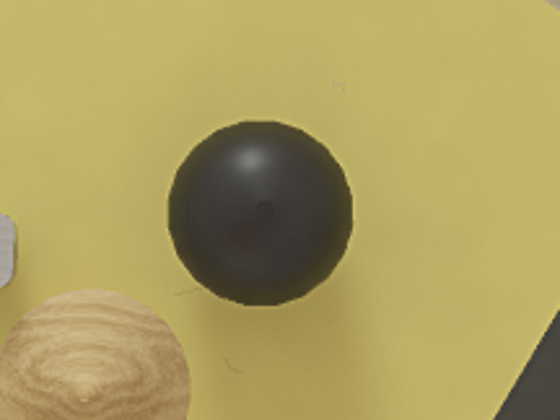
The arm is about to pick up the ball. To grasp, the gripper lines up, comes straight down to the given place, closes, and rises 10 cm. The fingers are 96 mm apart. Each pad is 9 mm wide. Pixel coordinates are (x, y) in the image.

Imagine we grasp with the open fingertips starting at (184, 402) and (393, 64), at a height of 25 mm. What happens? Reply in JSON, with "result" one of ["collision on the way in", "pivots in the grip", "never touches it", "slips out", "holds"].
{"result": "holds"}
